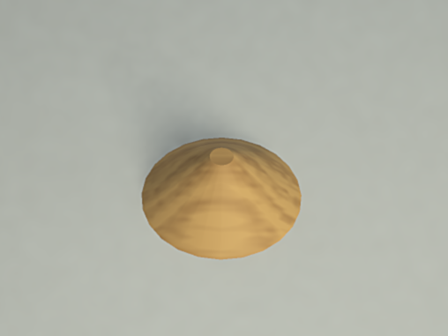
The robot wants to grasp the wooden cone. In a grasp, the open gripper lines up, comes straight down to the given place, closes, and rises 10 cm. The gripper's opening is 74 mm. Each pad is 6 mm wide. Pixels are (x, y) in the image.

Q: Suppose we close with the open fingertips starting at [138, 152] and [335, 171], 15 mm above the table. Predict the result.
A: It slips out of the fingers as they lift.
